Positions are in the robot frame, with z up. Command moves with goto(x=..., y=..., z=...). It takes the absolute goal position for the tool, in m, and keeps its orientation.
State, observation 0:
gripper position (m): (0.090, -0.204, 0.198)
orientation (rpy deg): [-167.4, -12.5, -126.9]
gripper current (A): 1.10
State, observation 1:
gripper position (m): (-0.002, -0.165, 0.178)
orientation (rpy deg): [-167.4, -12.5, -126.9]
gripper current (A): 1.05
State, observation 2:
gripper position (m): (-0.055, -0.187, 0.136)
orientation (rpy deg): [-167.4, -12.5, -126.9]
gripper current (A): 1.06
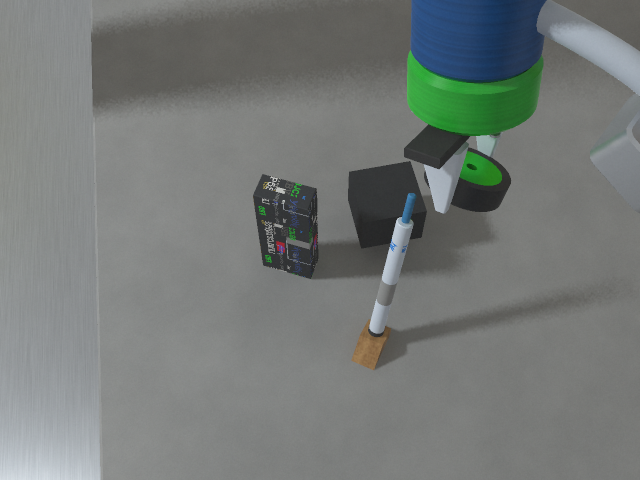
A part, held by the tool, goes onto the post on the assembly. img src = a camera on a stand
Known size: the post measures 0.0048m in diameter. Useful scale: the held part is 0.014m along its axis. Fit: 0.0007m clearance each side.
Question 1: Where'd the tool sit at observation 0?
(0.090, -0.204, 0.198)

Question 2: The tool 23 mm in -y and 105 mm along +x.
goto(x=0.050, y=-0.210, z=0.136)
